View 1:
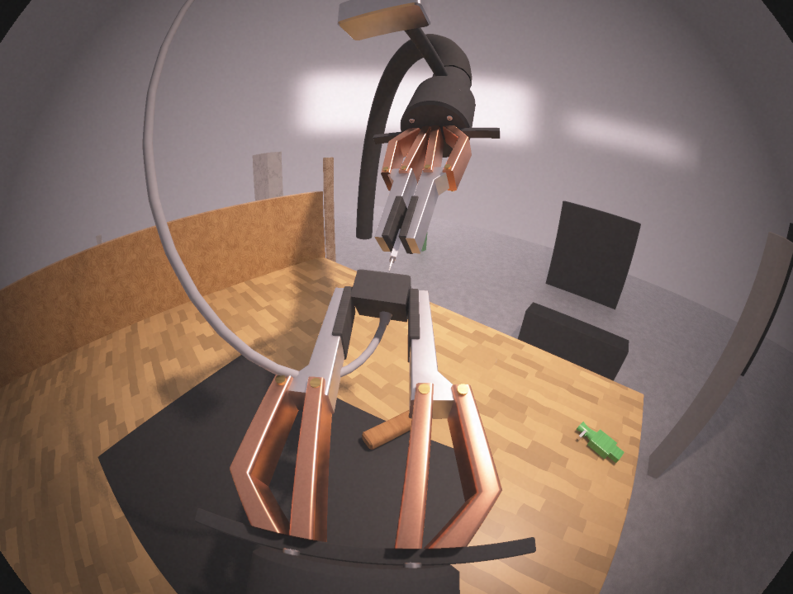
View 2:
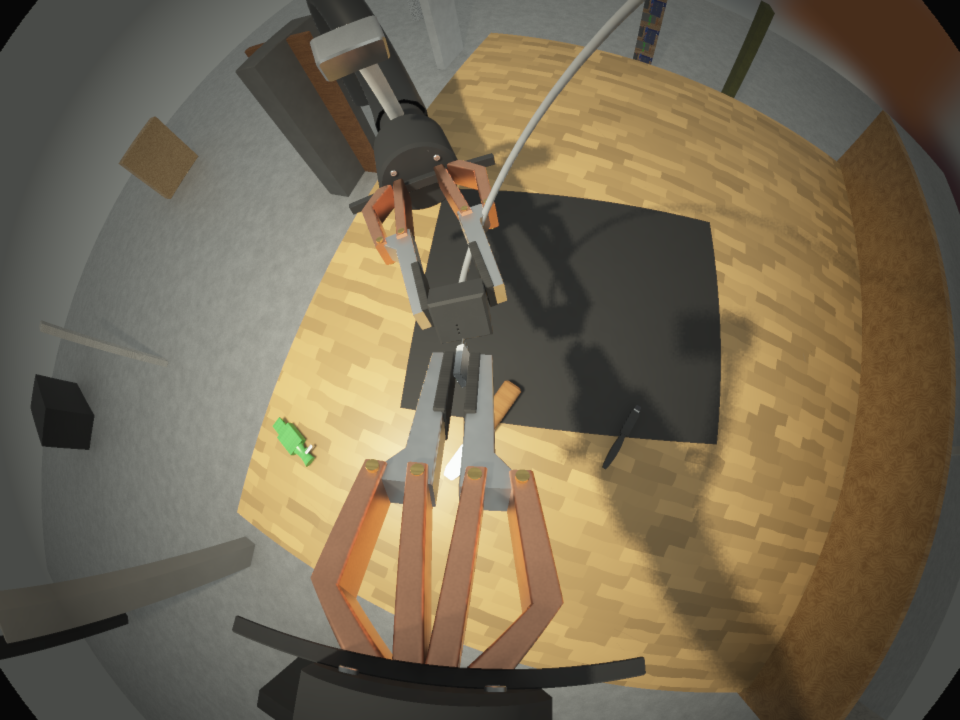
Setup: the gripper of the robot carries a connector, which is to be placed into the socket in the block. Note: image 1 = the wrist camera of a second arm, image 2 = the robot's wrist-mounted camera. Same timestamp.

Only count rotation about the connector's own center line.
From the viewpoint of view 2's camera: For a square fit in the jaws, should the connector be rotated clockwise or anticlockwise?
clockwise
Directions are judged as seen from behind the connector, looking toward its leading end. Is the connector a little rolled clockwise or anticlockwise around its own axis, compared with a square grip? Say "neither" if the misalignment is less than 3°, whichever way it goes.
anticlockwise
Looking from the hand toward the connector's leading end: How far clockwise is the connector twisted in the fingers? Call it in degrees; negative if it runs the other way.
-26
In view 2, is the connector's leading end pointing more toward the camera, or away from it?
away
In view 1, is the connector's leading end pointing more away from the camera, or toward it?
toward
